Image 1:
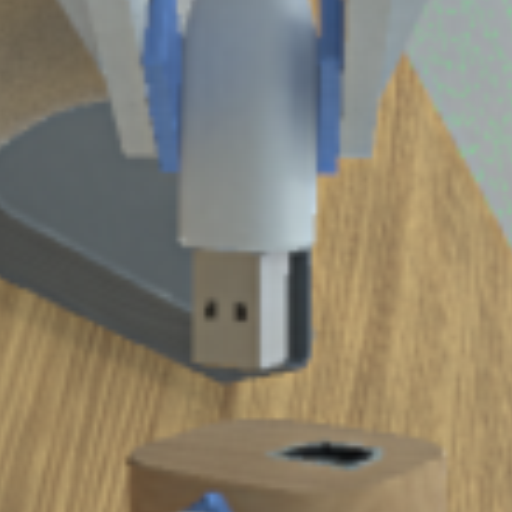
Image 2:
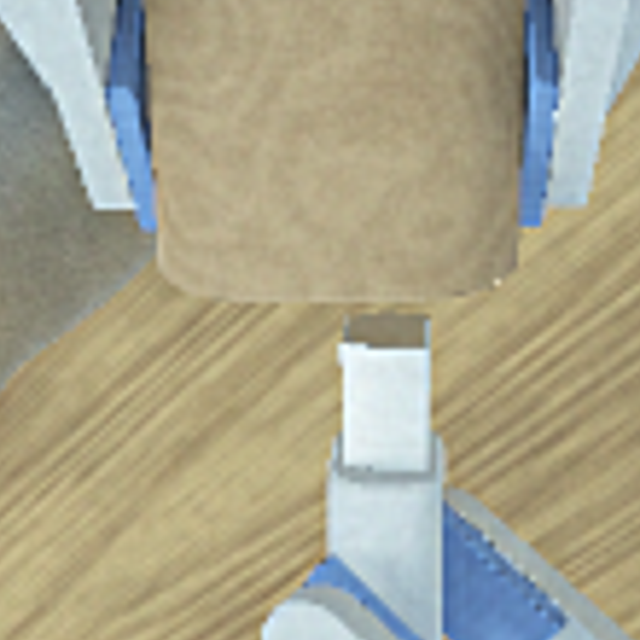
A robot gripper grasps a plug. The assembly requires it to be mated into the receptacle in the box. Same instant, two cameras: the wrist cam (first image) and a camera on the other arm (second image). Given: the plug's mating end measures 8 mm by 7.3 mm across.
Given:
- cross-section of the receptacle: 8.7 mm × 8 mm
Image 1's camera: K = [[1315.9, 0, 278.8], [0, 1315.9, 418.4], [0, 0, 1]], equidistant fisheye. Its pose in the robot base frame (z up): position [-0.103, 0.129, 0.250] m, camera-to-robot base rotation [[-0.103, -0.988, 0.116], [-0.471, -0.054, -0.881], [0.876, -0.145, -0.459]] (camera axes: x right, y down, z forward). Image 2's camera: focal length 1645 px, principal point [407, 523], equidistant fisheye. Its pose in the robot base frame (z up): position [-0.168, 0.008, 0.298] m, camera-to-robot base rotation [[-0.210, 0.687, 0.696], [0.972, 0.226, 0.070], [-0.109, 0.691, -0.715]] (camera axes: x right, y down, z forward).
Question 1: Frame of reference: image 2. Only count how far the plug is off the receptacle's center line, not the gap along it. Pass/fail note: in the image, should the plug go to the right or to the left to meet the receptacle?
To the left

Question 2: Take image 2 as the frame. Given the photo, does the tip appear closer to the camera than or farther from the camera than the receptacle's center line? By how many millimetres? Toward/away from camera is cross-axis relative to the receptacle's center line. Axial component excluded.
farther, 7.5 mm

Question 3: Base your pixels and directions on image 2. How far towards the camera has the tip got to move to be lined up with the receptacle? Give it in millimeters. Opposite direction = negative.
7.5

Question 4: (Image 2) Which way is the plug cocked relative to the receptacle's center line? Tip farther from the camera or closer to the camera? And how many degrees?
farther, 1°
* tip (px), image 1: [244, 362]
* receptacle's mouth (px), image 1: [331, 453]
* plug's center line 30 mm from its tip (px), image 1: [249, 68]
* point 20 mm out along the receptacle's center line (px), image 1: [335, 262]
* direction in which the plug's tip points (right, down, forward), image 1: [-0.02, 0.98, 0.21]
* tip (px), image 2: [386, 328]
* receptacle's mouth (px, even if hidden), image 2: [320, 255]
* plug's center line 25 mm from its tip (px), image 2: [387, 577]
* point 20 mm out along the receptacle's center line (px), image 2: [326, 476]
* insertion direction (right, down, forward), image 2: [0.00, -0.87, -0.49]
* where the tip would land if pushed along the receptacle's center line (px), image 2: [385, 223]
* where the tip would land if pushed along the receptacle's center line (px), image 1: [243, 453]

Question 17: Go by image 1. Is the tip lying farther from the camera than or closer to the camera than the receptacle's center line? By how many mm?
closer, 0.3 mm
